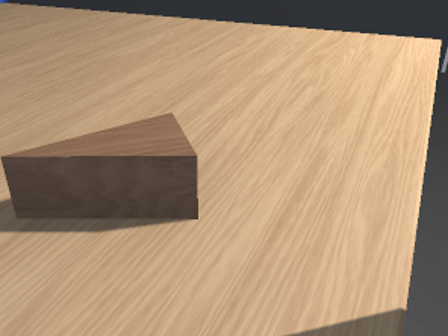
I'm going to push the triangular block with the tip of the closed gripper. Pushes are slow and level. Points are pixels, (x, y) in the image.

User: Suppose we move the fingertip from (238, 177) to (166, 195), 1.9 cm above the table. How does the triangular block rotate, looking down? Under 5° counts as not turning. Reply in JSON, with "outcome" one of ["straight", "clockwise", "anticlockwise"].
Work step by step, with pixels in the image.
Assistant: In the image, it goes mostly left.
The center of mass is at (128, 170).
The push's line passes below the center of mass.
Pushing left, below the center of mass, turns it clockwise.
Answer: {"outcome": "clockwise"}
